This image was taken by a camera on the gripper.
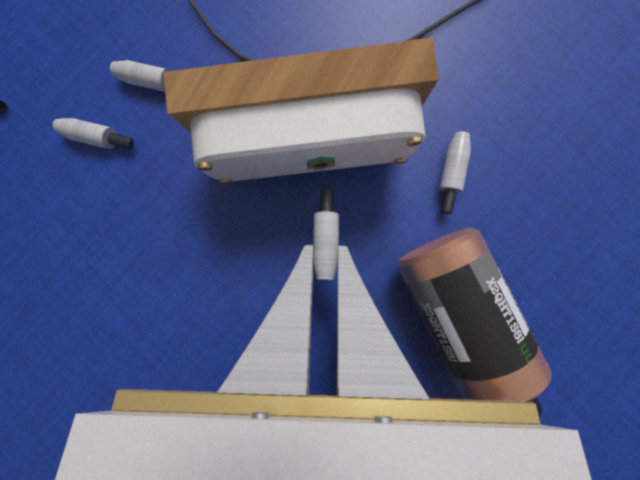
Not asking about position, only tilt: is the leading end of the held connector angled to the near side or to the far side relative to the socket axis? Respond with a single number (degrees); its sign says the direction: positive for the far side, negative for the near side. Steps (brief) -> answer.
If it were straight, the held connector would be seen about 78° from end-on
It's seen about 71° from end-on
Its rear end leans 78 - 71 = 7° to the near side, so its leading end points to the far side
So: 7

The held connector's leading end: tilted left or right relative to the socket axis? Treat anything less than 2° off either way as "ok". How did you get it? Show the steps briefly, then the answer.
Leading end at (326, 189)
30 mm back along its center line: (325, 260)
If it were straight, that would be at (334, 260)
The difference has a component of 9.2 px left
At about 2.46 px/mm, that's 9.2 / 2.46 = 3.7 mm
Its rear end leans asin(3.7 / 30) = 7° that way, so its leading end points right
So: Right

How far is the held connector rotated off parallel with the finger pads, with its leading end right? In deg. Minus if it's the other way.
0

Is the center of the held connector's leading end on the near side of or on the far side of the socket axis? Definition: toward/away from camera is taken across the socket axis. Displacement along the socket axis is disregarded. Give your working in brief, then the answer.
Leading end at (326, 189), socket at (321, 165)
Gap along the axis ≈ 8.2 mm
Pushed straight in, it lands at (324, 169)
Its miss has a component of 5.1 px to the far side
Scale that way ≈ 0.67 px/mm
Offset = 5.1 / 0.67 = 7.6 mm
So: Far side

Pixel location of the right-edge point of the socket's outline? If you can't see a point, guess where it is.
(328, 164)

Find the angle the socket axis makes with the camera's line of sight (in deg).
74°

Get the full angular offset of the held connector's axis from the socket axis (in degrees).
11°
